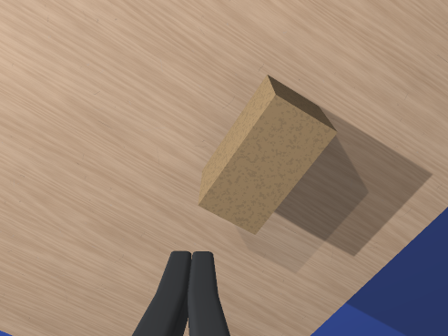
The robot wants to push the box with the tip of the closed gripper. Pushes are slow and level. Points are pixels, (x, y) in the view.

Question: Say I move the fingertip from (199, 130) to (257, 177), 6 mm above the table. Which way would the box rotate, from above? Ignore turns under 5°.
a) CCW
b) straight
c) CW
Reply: a
